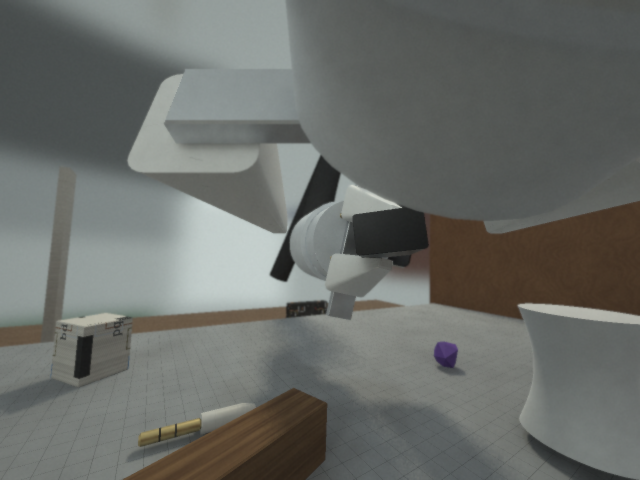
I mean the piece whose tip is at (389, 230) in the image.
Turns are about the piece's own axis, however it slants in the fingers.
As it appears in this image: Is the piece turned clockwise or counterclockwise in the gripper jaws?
counterclockwise

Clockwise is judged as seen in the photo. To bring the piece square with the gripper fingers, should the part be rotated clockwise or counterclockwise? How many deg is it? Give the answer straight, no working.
clockwise, 18°

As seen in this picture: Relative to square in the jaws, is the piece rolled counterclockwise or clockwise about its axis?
counterclockwise
